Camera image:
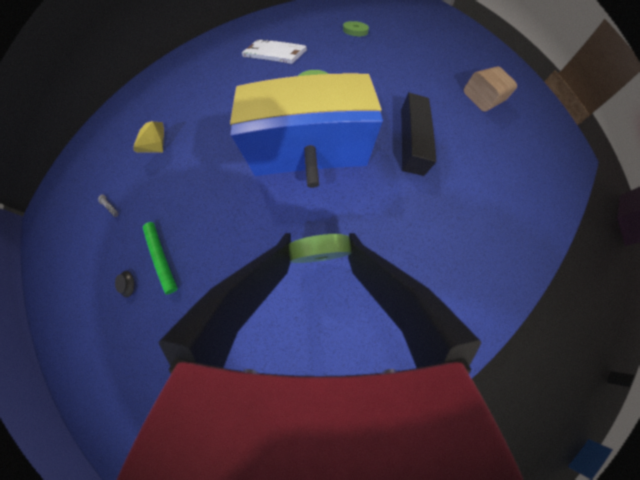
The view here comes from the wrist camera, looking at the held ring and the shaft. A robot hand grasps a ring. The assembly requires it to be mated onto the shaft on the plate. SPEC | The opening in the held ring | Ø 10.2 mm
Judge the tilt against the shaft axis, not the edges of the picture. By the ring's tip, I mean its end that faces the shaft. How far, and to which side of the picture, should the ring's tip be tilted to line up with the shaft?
2.9° to the right

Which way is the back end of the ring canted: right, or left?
It's canted right.

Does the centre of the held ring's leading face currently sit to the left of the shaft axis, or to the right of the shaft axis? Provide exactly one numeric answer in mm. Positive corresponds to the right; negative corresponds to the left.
0

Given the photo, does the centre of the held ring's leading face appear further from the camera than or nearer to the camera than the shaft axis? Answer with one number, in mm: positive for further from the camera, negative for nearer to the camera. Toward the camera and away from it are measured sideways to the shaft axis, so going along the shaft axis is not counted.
1

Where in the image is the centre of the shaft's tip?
[313, 185]

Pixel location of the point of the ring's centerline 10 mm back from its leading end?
[320, 255]

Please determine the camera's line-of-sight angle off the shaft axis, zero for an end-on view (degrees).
65.0

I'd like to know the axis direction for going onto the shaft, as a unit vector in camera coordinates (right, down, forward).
[-0.09, -0.98, 0.19]

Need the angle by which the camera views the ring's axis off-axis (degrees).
79.3

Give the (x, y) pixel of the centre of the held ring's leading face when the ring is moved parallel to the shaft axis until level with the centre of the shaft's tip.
[313, 185]

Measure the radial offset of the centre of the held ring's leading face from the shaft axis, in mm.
1
